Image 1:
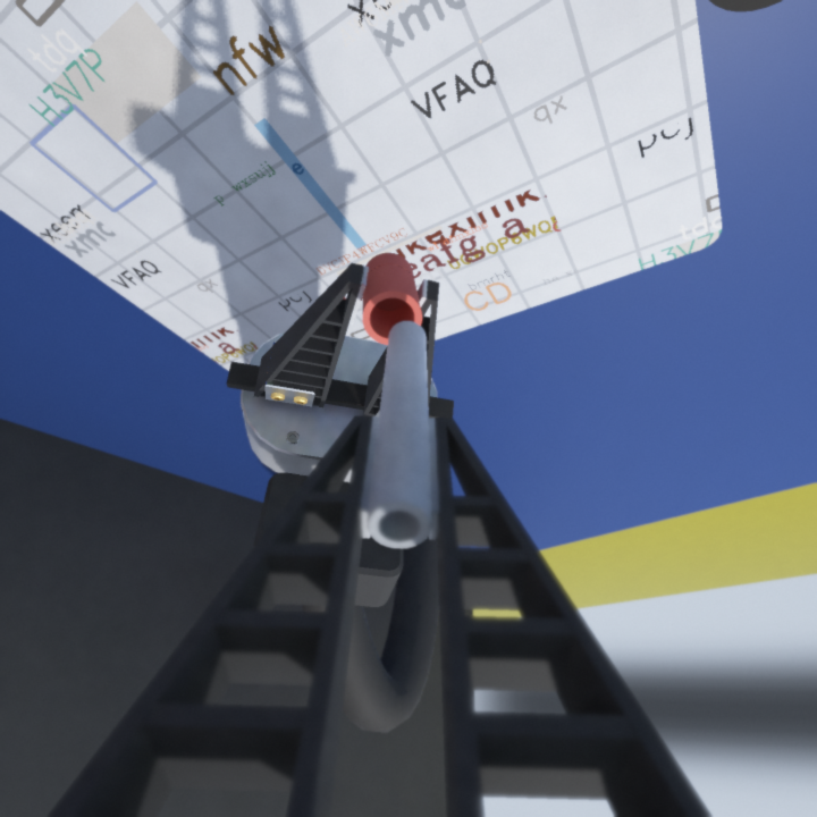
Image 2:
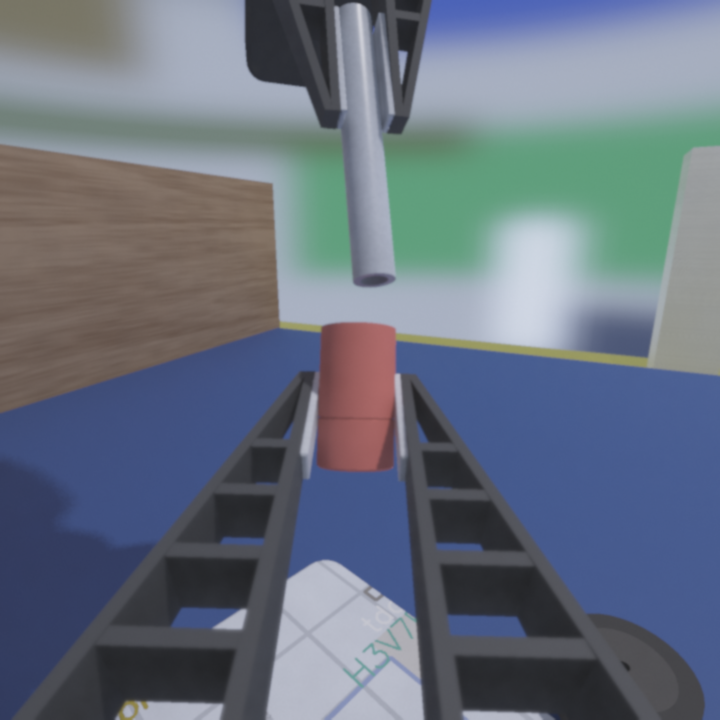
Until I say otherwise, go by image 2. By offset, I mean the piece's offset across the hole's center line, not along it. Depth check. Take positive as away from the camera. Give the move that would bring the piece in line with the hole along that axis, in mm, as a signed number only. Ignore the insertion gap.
-0.7

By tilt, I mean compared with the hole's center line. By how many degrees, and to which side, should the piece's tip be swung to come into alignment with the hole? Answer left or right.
6 degrees, left

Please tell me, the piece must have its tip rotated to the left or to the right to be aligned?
To the left.

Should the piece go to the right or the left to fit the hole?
It should go to the left.

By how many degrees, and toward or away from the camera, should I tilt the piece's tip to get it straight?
3 degrees, away from the camera.

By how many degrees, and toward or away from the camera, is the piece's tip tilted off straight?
3 degrees, toward the camera.
